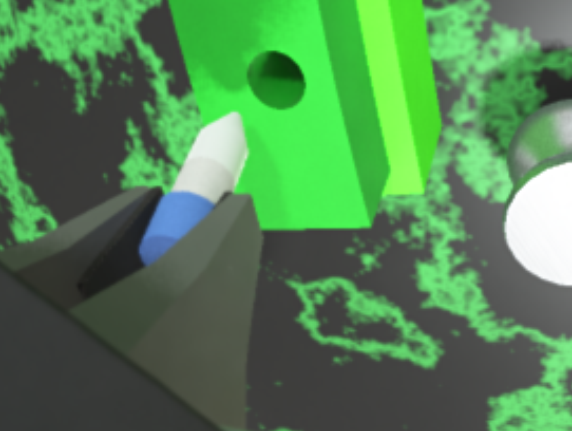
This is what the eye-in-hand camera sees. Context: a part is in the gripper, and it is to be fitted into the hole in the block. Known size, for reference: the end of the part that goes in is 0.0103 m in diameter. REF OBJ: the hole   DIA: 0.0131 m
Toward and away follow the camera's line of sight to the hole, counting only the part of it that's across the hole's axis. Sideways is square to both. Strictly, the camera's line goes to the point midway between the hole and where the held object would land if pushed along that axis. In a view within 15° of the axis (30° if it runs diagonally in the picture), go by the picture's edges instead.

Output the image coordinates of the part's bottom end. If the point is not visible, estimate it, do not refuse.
[235, 117]
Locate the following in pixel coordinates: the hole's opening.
[275, 80]
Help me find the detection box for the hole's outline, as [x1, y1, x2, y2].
[247, 50, 305, 109]
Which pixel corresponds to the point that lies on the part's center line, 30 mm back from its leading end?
[189, 225]
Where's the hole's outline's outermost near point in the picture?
[294, 60]
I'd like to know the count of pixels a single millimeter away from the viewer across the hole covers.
4.1
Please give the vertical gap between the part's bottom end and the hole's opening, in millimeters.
7.2 mm
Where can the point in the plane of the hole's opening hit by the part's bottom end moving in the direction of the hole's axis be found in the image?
[249, 101]
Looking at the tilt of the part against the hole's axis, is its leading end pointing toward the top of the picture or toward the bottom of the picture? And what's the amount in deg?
up, 11°
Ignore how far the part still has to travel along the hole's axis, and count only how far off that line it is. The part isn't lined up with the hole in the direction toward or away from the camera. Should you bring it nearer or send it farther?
Nearer
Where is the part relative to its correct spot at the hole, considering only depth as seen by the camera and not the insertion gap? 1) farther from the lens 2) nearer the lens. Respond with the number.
1
